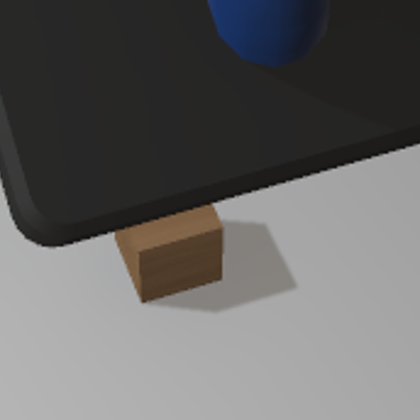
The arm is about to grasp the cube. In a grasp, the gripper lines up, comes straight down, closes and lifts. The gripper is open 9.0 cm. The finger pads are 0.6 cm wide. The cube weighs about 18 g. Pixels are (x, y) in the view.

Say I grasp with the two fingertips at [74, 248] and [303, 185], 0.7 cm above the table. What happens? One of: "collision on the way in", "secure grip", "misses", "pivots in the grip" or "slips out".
secure grip
